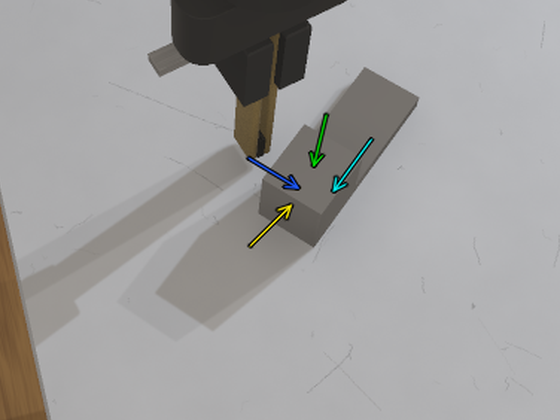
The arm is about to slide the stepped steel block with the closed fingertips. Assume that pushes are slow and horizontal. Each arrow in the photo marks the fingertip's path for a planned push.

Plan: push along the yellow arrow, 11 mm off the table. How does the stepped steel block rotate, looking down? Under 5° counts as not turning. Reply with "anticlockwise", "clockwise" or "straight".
straight
